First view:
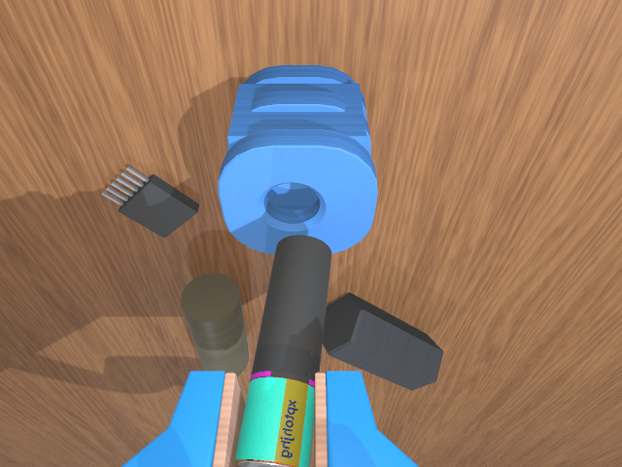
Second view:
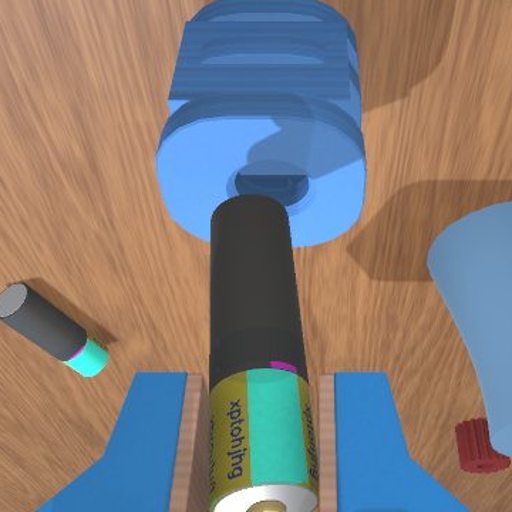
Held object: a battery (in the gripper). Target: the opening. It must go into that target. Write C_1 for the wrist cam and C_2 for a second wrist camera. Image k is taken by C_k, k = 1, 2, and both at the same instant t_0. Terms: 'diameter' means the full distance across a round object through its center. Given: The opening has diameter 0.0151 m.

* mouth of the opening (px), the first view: [291, 208]
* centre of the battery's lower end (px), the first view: [304, 250]
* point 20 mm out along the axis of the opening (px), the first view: [289, 268]
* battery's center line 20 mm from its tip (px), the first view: [293, 322]
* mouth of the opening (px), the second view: [271, 190]
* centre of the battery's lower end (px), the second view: [249, 220]
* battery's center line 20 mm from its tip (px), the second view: [254, 310]
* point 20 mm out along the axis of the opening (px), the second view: [266, 275]
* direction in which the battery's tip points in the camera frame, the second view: [-0.12, -0.67, 0.74]
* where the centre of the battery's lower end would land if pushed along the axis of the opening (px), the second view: [253, 176]
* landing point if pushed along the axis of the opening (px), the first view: [304, 219]
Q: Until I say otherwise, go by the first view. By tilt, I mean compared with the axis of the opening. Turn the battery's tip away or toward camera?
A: away
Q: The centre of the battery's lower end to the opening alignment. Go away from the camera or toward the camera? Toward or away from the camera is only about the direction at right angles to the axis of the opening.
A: toward
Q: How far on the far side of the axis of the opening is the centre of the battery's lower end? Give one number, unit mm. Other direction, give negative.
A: 4.1
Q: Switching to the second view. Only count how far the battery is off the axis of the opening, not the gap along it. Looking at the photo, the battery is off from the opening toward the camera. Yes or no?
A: Yes
